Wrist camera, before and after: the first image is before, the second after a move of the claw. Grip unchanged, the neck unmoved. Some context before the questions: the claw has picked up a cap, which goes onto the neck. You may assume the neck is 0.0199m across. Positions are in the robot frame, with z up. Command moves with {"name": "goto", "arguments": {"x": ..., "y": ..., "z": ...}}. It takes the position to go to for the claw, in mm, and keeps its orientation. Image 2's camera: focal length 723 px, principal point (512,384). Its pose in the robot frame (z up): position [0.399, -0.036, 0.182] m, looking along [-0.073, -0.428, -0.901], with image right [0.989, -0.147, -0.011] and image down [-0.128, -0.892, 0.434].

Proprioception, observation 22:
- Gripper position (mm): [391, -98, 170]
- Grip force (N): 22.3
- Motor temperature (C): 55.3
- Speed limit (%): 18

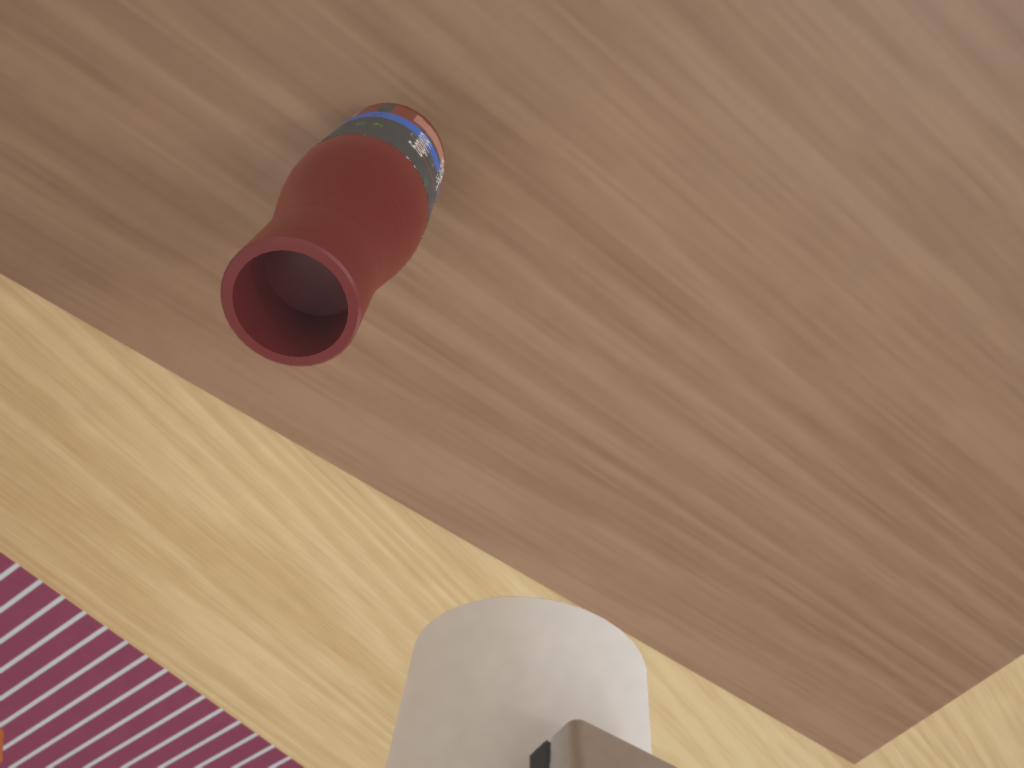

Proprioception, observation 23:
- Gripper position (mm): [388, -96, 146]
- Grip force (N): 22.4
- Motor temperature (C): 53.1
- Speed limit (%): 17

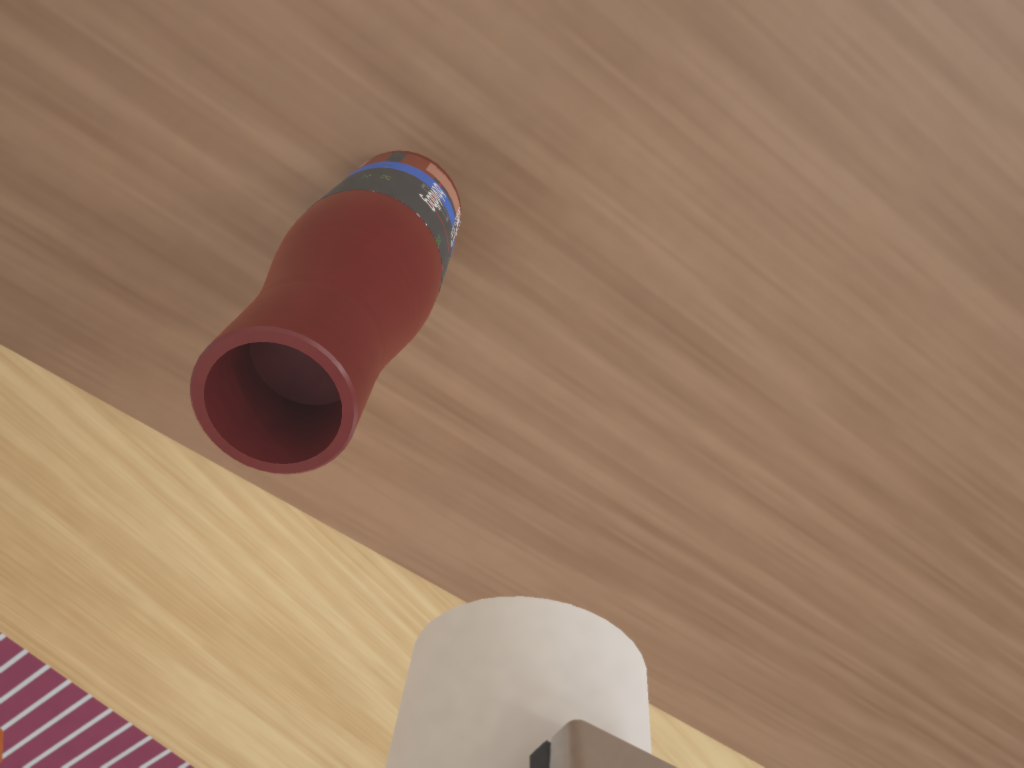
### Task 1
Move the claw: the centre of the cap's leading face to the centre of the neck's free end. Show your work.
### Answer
Now at [388, -96, 146]
Move by [-27, 23, -23]
x: 388 - 27 = 361
y: -96 + 23 = -73
z: 146 - 23 = 123
Answer: {"name": "goto", "arguments": {"x": 361, "y": -73, "z": 123}}
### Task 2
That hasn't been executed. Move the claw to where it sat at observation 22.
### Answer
{"name": "goto", "arguments": {"x": 391, "y": -98, "z": 170}}
